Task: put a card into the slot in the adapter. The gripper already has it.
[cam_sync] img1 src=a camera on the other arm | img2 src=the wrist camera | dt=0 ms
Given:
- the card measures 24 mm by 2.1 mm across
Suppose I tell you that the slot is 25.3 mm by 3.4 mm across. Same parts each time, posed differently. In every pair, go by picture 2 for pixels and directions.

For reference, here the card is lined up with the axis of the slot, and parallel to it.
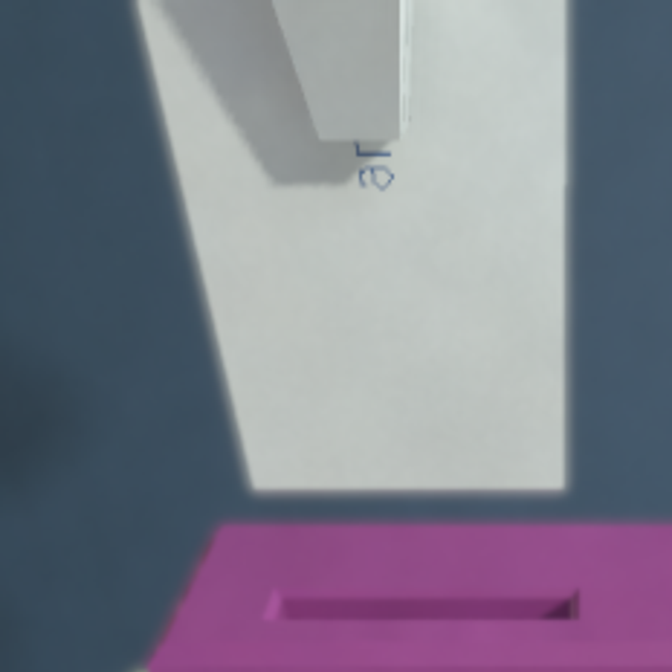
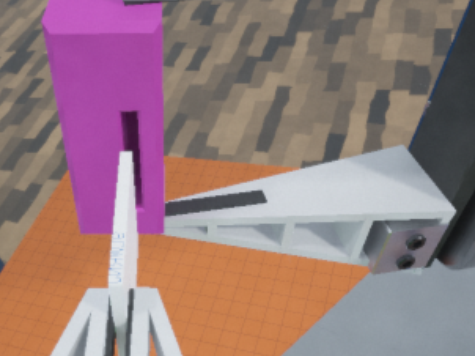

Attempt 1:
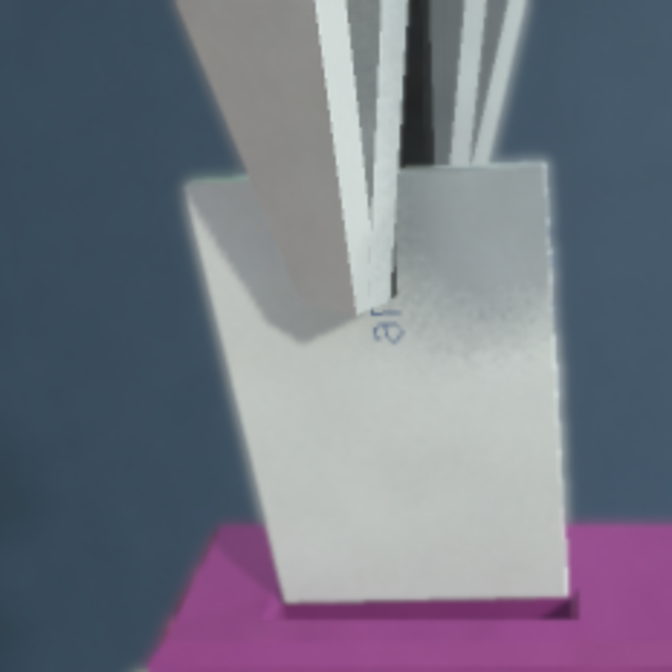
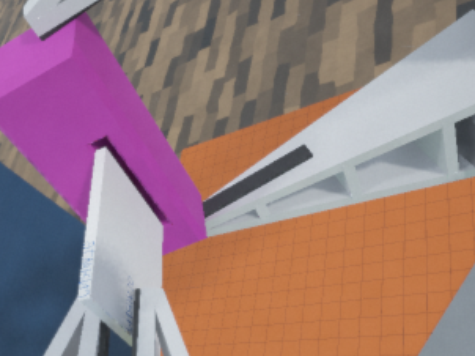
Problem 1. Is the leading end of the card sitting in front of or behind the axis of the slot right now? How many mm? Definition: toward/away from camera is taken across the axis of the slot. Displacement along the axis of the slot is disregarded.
in front, 0.3 mm
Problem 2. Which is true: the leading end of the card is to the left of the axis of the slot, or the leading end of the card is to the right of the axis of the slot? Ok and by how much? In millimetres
left, 0.2 mm
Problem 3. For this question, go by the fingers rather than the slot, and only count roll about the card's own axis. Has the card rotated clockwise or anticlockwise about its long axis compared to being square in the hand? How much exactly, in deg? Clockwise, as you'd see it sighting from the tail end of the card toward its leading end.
anticlockwise, 25°
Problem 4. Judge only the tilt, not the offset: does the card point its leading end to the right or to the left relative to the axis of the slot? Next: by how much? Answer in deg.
right, 4°
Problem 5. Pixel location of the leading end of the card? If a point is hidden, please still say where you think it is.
[132, 190]
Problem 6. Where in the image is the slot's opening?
[133, 188]
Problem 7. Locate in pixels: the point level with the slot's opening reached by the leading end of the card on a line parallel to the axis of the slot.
[131, 187]
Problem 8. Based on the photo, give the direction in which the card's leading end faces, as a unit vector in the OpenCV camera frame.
[0.02, -0.83, 0.55]
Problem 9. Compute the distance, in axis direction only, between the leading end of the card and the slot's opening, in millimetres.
0.9 mm

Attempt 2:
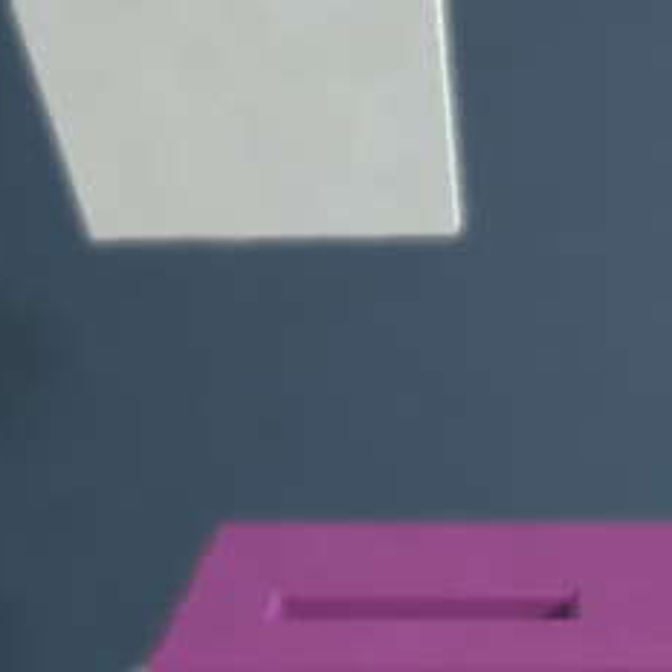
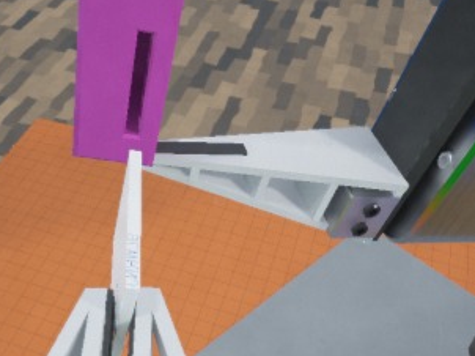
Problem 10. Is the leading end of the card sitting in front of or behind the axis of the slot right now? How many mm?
behind, 6.9 mm
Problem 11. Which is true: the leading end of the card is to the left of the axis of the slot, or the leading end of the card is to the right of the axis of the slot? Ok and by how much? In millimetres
left, 0.9 mm
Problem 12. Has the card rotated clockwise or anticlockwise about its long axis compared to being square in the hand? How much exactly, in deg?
clockwise, 12°
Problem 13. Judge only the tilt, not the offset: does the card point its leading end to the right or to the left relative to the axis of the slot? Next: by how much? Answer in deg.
left, 1°
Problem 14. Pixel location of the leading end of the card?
[126, 198]
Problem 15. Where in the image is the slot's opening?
[138, 89]
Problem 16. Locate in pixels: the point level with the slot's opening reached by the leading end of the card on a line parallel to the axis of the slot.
[132, 115]
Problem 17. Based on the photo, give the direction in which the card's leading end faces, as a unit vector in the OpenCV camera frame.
[-0.01, -0.78, 0.62]
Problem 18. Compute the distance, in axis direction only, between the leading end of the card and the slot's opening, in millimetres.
29.6 mm
